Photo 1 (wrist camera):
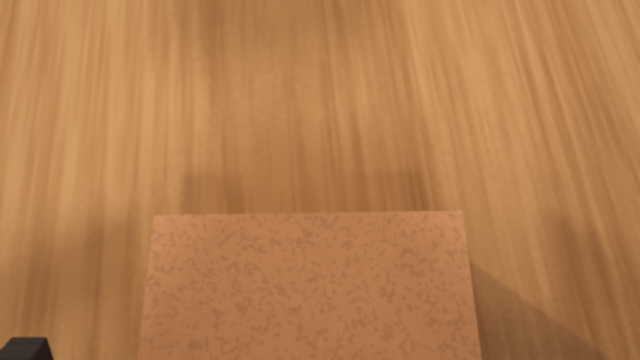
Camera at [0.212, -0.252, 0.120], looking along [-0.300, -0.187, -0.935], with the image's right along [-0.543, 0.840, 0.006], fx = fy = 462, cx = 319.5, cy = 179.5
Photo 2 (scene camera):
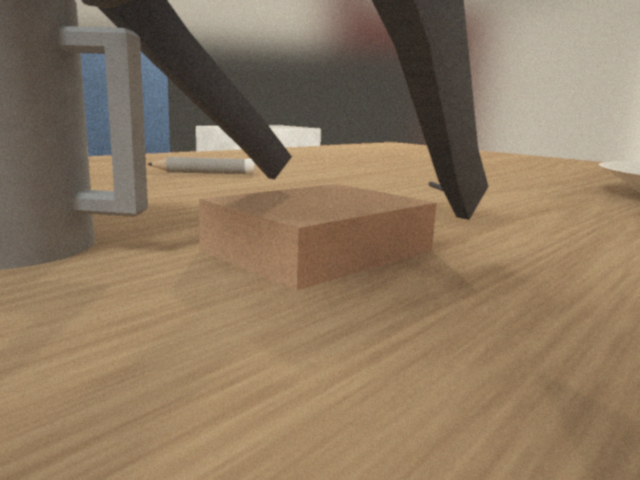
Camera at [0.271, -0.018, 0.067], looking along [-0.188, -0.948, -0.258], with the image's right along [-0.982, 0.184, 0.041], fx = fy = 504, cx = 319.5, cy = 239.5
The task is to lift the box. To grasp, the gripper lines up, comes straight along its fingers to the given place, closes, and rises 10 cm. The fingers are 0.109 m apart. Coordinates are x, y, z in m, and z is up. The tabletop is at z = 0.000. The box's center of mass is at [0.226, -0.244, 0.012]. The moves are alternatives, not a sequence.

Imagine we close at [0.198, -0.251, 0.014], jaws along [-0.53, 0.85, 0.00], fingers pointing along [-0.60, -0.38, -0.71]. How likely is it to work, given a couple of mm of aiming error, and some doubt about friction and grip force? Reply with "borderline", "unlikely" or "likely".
likely

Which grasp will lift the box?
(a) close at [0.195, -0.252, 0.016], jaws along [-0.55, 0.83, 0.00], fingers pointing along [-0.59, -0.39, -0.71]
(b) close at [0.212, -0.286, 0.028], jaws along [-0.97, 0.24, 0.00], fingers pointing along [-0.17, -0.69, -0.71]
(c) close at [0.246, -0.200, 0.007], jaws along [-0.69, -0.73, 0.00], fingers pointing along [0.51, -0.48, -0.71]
(a)
